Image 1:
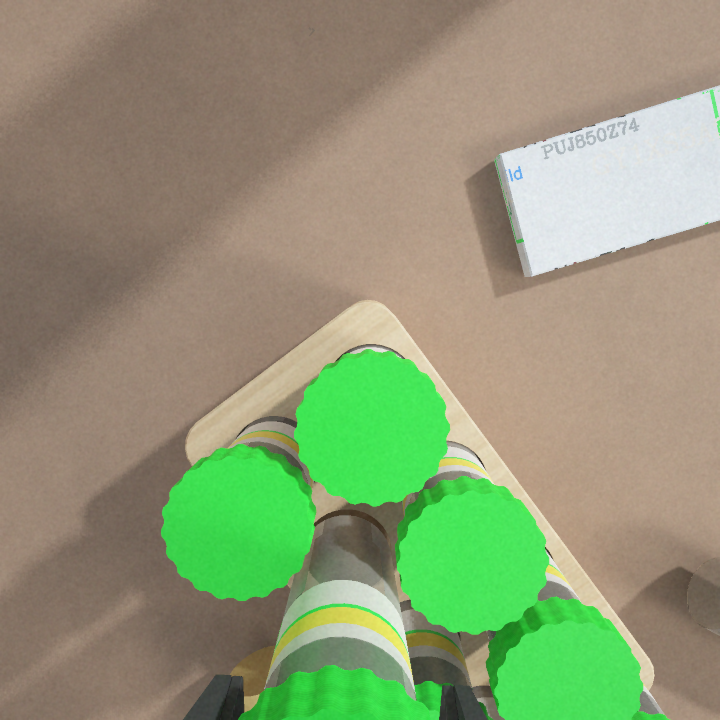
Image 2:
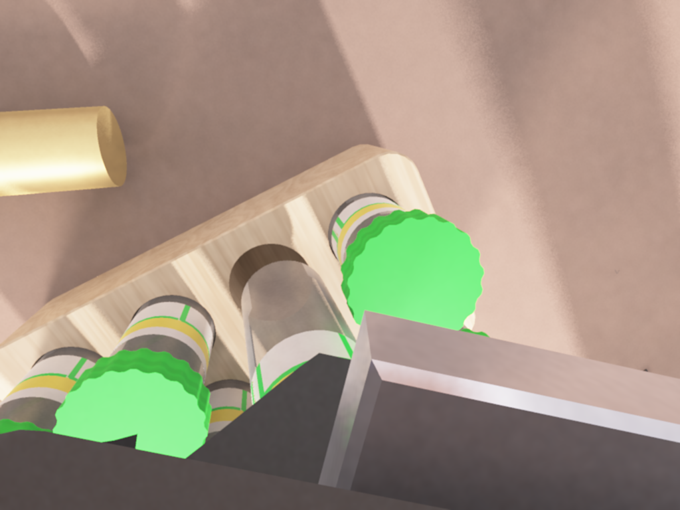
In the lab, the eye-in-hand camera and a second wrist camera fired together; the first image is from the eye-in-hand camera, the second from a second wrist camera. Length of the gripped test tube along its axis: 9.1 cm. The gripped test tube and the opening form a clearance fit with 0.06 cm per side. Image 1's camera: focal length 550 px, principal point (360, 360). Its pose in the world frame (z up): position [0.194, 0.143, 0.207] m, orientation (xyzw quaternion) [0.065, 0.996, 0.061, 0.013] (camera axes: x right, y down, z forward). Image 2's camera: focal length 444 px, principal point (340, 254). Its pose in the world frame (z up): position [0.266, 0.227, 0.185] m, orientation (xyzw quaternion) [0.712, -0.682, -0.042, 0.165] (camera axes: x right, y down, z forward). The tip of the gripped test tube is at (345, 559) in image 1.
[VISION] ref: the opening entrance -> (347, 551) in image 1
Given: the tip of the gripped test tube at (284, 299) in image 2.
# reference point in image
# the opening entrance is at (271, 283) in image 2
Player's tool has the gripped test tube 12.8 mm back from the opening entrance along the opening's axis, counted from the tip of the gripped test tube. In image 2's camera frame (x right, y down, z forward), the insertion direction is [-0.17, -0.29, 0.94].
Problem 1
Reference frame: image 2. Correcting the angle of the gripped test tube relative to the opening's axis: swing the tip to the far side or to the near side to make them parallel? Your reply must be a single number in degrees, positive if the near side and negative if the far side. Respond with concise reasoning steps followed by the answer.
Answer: Tip at (284, 299)
30 mm back along its center line: (300, 349)
If it were straight, that would be at (290, 345)
The difference has a component of 5.2 px to the far side
At about 3.54 px/mm, that's 5.2 / 3.54 = 1.5 mm
Its back end leans asin(1.5 / 30) = 3° that way, so its tip points to the near side
=> -3
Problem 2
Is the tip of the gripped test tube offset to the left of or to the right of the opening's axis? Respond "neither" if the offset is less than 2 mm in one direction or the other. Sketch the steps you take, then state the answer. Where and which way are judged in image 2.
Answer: Tip at (284, 299), opening at (271, 283)
Gap along the axis ≈ 12.8 mm
Pushed straight in, it lands at (282, 284)
Its miss has a component of 11.3 px right
Scale that way ≈ 2.97 px/mm
Offset = 11.3 / 2.97 = 3.8 mm
=> right
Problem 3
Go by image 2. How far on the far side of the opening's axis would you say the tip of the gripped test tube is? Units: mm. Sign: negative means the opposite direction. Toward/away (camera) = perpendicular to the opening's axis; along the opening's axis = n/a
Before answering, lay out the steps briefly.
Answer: Image 2: tip at (284, 299), opening at (271, 283)
Image 1: tip at (345, 559), opening at (347, 551)
Let g be the gap along the axis, d the offset away from image 2's camera, and s the offset to the right in image 2
s ≈ 3.8 mm
In image 2 it looks 5.3 mm out along the axis: 0.35 g + 0.94 d - 0.03 s = 5.3
In image 1 it looks 2.2 mm out along the axis: 0.45 g - 0.29 d - 0.85 s = 2.2
Solving: g = 12.7 mm, d = 1.0 mm
=> +1.0
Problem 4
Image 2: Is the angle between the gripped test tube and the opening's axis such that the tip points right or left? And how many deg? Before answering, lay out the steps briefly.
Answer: Tip at (284, 299)
30 mm back along its center line: (300, 349)
If it were straight, that would be at (290, 345)
The difference has a component of 10.2 px right
At about 3.99 px/mm, that's 10.2 / 3.99 = 2.6 mm
Its back end leans asin(2.6 / 30) = 5° that way, so its tip points left
=> left, 5°
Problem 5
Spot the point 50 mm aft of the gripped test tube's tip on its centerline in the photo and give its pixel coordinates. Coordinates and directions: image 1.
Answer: (341, 656)
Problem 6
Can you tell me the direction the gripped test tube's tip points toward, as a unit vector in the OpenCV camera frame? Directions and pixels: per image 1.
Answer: [-0.01, -0.03, 1.00]
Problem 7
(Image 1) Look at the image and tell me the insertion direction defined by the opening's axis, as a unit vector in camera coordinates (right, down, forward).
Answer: [0.02, -0.12, 0.99]
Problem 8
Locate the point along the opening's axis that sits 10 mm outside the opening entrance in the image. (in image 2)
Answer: (271, 294)
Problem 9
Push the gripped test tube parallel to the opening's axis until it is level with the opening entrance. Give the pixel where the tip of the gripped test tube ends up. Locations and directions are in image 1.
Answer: (347, 539)
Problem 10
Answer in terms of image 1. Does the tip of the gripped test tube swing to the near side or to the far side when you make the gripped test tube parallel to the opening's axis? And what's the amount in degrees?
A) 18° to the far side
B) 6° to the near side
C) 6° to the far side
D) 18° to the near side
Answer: B
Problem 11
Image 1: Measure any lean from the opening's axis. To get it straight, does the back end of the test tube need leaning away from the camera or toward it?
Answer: Away from the camera
